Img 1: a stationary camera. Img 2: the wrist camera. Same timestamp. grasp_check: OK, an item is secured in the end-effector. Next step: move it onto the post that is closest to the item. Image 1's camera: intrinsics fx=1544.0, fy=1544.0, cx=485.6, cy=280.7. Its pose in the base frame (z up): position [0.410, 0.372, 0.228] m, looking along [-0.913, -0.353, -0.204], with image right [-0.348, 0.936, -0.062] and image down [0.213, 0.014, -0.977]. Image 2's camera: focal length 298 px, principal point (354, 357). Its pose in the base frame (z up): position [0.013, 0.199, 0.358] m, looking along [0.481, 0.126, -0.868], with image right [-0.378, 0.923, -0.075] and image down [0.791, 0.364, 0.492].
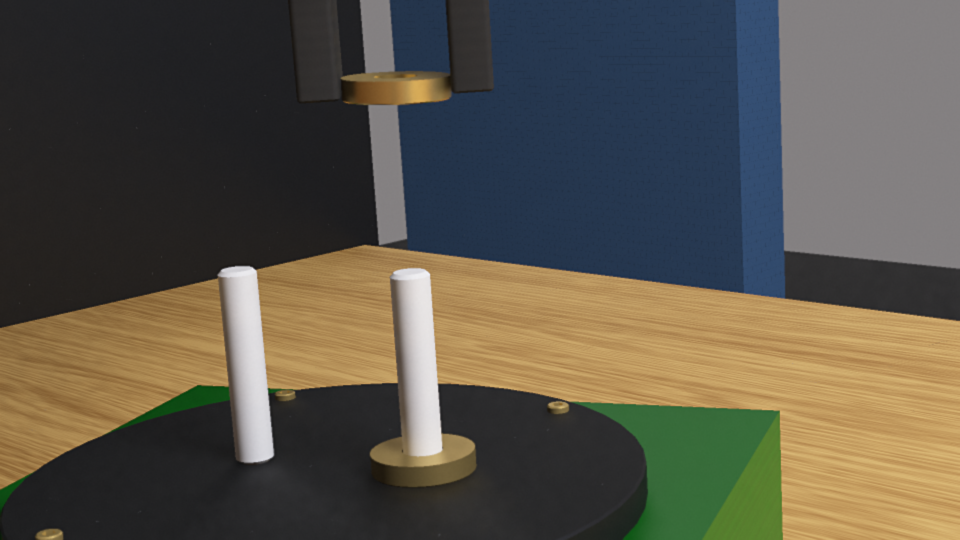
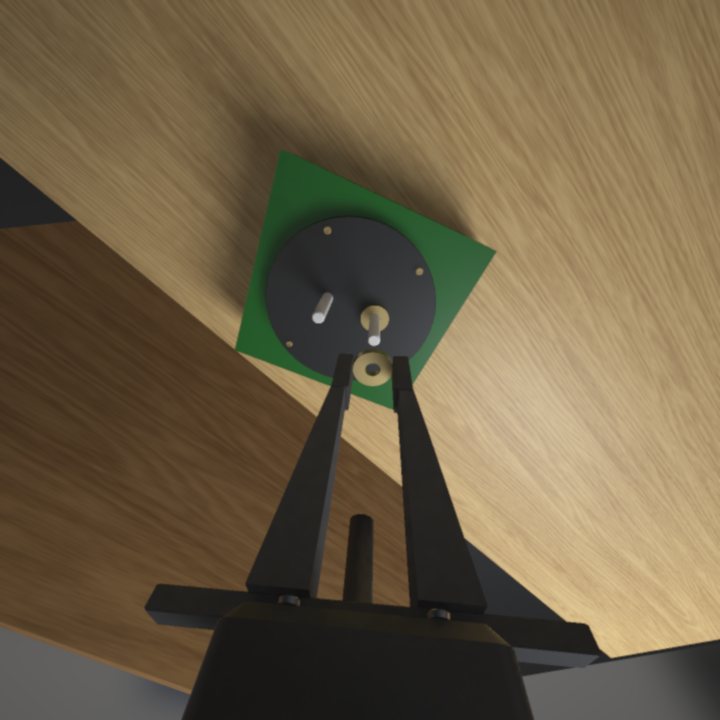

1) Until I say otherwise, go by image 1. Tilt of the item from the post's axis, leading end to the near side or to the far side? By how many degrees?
1.1° to the far side

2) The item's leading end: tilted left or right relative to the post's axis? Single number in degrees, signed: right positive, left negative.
-1.9

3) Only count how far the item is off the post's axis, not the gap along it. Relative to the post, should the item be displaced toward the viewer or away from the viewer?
Toward the viewer

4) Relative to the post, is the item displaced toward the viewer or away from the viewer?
Away from the viewer
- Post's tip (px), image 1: (409, 271)
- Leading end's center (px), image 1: (396, 99)
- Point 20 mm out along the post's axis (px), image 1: (402, 182)
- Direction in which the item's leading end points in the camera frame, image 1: [0.03, 0.97, 0.22]
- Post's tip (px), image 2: (373, 340)
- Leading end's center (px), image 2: (372, 365)
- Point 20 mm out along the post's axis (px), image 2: (373, 353)
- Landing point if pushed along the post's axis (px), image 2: (373, 338)
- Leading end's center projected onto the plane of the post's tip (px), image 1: (409, 270)
